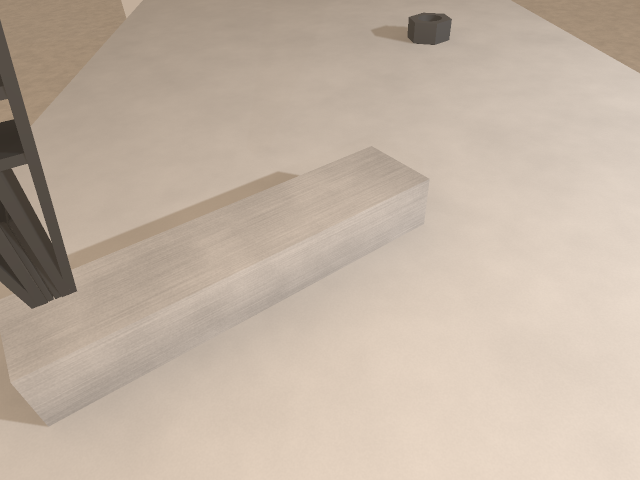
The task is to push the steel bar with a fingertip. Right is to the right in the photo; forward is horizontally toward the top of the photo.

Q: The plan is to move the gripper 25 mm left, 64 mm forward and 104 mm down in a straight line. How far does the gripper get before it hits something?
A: About 73 mm
